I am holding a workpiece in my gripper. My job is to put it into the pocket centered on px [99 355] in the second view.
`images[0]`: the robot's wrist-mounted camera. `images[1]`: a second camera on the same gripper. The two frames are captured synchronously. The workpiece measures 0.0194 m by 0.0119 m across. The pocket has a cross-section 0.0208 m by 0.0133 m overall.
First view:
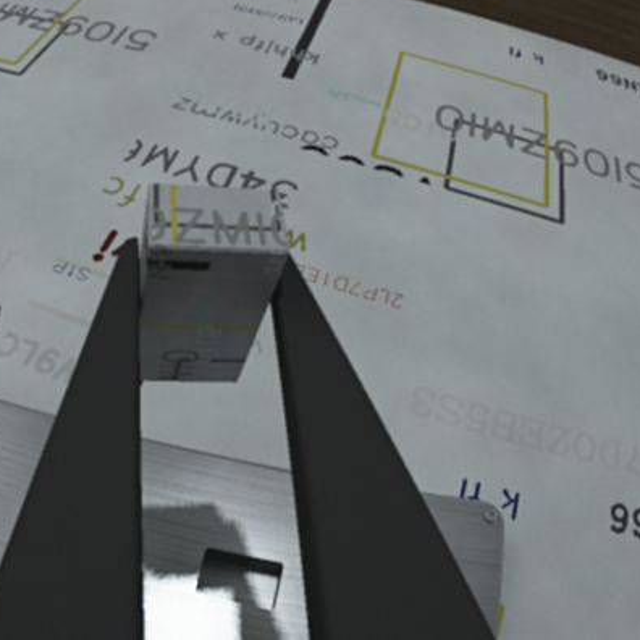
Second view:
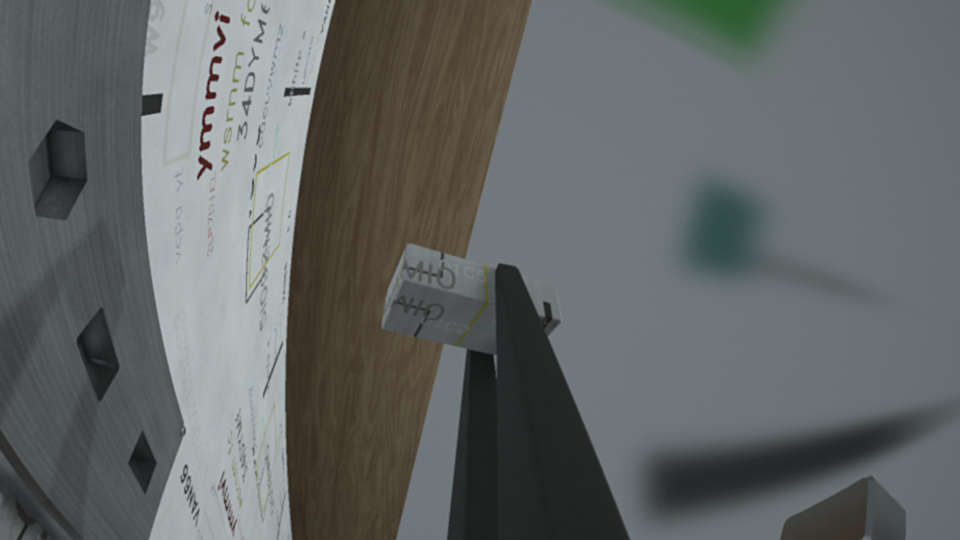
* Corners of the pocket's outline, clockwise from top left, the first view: (206, 546), (284, 562), (274, 610), (193, 593)
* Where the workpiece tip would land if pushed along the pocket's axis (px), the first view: (181, 490)
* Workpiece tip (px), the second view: (393, 287)
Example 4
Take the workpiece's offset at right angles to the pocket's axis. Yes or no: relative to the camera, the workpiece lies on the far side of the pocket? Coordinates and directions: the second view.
Yes
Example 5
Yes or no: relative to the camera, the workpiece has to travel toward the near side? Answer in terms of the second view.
Yes
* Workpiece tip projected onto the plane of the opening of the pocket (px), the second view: (123, 240)
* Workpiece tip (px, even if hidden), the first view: (183, 354)
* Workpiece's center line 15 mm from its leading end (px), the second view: (453, 302)
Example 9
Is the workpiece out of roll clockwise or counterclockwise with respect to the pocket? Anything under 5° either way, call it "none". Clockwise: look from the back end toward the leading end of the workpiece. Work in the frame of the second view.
Counterclockwise
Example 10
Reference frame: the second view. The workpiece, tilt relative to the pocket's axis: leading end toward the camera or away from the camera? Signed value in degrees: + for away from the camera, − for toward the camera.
-4
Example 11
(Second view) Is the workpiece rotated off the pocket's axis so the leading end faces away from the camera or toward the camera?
Toward
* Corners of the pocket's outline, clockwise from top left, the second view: (102, 305), (120, 367), (99, 403), (75, 340)
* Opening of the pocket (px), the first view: (239, 578)
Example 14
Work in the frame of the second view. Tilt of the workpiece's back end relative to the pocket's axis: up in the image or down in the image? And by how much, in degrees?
5° down
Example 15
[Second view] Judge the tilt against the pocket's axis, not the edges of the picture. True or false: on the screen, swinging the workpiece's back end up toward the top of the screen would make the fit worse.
False
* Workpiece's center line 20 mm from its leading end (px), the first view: (198, 293)
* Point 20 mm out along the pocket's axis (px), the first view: (246, 558)
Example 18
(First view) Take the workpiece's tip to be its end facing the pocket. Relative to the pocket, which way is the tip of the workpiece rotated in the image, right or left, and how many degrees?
Left, 7 degrees
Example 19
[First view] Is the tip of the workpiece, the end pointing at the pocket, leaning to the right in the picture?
No
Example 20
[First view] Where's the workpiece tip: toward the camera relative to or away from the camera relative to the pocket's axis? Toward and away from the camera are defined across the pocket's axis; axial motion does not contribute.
Away
